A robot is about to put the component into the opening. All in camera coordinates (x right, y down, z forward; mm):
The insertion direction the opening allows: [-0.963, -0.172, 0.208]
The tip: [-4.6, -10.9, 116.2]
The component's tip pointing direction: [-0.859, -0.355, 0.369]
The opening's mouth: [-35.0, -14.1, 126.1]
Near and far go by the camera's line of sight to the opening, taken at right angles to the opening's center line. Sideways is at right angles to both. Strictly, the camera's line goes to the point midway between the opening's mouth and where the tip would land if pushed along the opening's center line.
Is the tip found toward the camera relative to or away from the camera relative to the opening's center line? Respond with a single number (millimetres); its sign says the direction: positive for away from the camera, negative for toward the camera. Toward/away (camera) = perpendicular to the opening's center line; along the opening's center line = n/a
-3.2
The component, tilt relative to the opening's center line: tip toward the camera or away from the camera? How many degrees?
Away, 11°
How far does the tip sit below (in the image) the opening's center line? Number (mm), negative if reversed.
-2.5
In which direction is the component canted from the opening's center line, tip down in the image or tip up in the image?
Up
